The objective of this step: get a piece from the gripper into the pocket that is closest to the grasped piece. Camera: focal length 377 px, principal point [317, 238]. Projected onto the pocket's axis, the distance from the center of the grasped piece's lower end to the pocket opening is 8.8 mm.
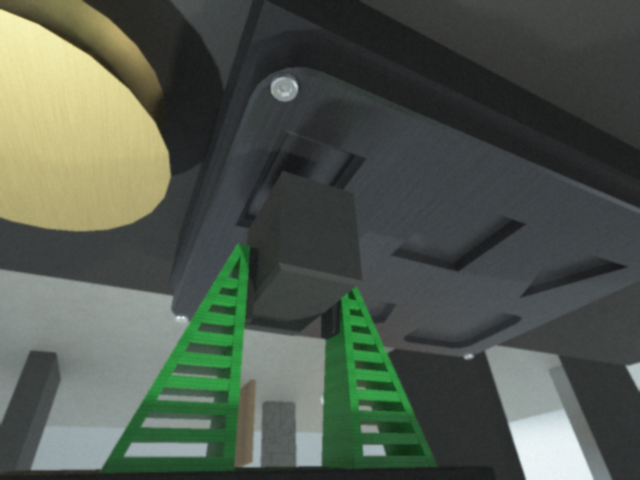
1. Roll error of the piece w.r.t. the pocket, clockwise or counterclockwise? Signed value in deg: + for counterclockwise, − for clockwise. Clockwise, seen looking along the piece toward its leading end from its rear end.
0
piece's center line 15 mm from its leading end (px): [290, 269]
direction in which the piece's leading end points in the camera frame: [-0.02, -0.83, 0.56]
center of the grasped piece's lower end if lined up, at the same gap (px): [295, 219]
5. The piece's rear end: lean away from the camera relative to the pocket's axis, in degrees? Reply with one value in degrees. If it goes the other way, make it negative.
+2
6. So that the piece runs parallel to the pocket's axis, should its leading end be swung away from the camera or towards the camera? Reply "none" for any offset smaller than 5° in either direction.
none
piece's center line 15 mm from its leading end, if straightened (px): [292, 268]
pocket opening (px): [295, 194]
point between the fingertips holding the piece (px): [291, 260]
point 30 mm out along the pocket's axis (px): [297, 289]
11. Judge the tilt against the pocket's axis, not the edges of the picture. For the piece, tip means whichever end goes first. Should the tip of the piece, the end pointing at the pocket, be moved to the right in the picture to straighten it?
No
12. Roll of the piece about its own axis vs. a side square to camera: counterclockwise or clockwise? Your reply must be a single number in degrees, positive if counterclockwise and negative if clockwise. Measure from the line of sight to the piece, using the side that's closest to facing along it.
-22
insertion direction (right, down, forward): [-0.06, -0.81, 0.59]
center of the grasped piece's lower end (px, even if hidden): [291, 220]
